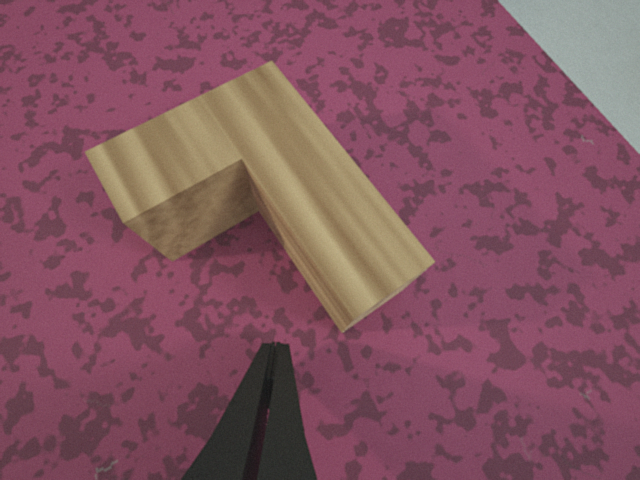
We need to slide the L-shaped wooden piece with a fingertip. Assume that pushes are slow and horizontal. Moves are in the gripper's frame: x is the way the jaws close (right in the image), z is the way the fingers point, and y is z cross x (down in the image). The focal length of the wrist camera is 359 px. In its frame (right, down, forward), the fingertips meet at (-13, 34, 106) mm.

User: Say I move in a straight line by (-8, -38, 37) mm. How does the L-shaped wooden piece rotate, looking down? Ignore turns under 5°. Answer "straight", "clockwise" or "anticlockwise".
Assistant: straight

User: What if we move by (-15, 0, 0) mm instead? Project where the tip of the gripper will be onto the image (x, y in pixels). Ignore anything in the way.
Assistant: (226, 355)
